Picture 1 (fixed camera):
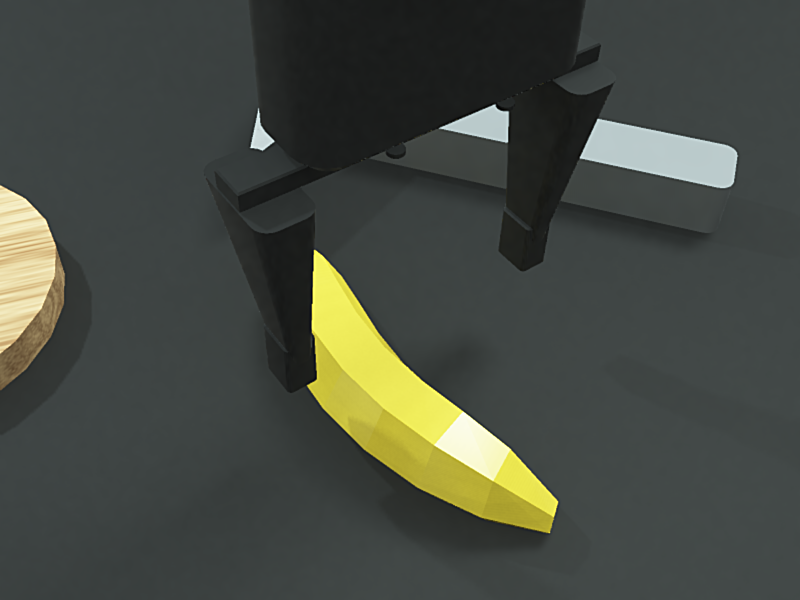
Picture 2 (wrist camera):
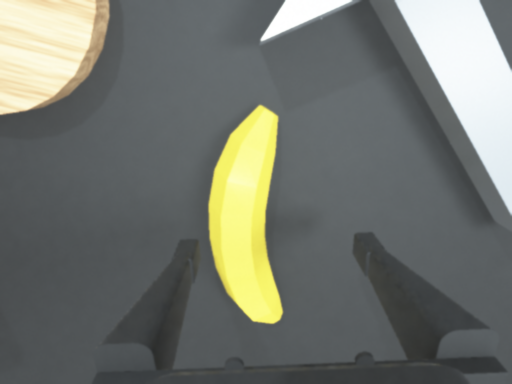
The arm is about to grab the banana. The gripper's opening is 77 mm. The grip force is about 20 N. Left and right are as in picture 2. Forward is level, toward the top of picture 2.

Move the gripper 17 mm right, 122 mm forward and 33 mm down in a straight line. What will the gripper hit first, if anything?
The hammer
